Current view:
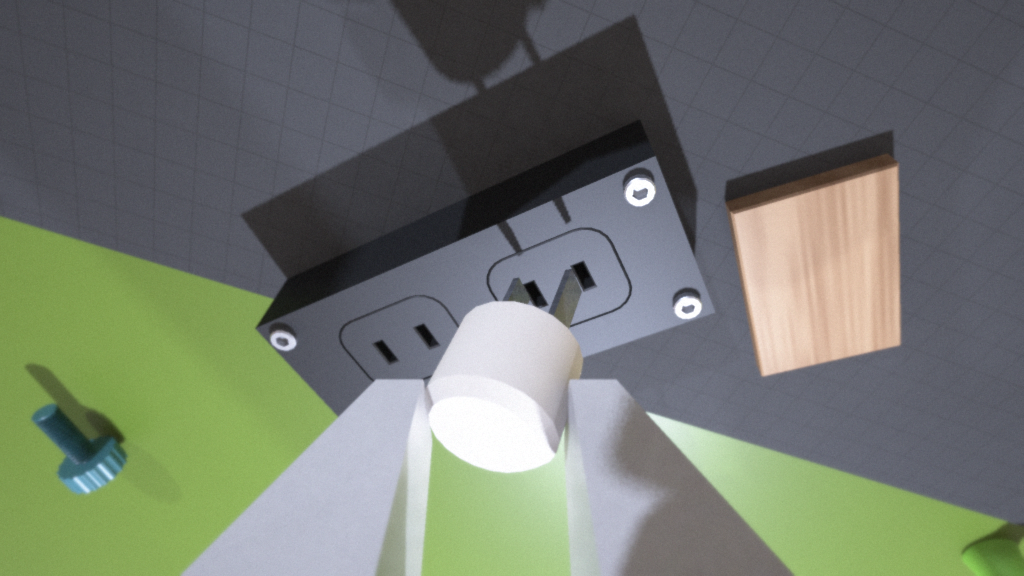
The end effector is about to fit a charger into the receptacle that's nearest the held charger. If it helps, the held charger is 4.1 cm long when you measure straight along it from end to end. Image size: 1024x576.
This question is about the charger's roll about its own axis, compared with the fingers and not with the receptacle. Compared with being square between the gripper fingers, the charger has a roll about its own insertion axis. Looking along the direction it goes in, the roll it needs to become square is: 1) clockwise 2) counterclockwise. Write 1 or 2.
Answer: 1
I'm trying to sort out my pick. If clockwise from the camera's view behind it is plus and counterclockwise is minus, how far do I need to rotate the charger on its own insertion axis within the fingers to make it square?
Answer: 25°
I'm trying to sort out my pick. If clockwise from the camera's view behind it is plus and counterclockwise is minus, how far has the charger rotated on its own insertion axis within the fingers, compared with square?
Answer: -25°
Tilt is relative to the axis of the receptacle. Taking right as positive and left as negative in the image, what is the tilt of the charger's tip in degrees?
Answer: 16°
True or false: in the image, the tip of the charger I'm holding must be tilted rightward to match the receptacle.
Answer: False
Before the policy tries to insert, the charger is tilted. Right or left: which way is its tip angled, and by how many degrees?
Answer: Right, 16 degrees
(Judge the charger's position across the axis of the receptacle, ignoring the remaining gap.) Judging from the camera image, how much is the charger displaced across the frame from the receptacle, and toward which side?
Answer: 2.6 mm toward the left
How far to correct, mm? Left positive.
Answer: -2.6 mm
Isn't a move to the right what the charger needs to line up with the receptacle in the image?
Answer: Yes
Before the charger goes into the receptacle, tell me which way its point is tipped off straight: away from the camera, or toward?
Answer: Toward
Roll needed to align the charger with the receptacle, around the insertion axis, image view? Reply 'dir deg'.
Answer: ccw 3
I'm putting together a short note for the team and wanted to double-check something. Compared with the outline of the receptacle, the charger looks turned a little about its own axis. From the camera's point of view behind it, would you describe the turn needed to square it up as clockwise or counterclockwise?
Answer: Counterclockwise
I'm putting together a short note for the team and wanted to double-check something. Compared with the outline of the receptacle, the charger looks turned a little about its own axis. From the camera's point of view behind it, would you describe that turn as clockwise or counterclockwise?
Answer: Clockwise
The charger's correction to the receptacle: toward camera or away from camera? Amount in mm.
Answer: Away from camera, 6.9 mm.
